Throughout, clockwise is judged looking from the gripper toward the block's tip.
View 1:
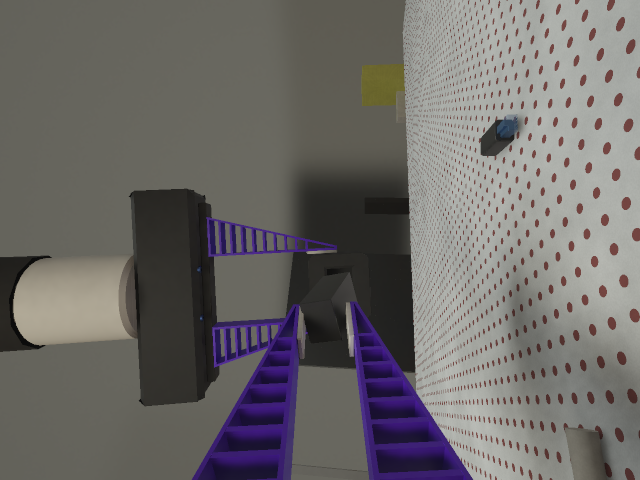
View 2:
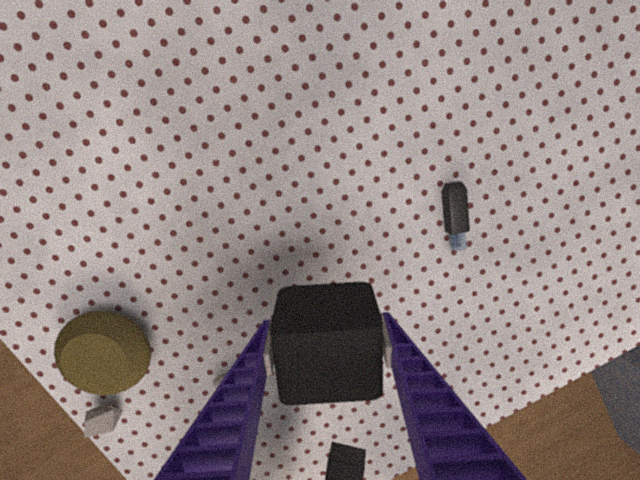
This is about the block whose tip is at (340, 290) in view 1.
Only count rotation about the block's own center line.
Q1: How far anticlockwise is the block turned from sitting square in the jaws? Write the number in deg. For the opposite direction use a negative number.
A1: +12
